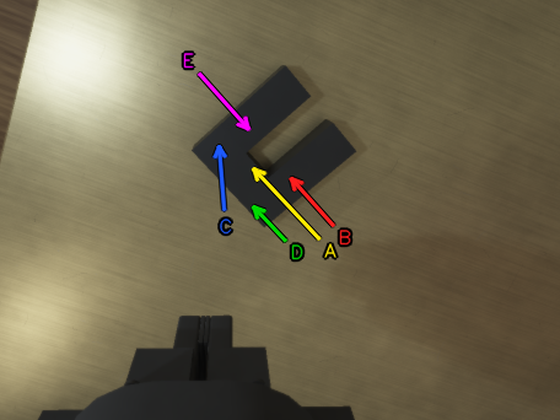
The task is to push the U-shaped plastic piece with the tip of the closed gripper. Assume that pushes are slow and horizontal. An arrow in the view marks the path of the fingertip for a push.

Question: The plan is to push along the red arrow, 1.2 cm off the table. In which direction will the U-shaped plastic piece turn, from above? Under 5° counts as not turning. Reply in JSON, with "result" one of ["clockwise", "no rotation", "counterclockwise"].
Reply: {"result": "no rotation"}
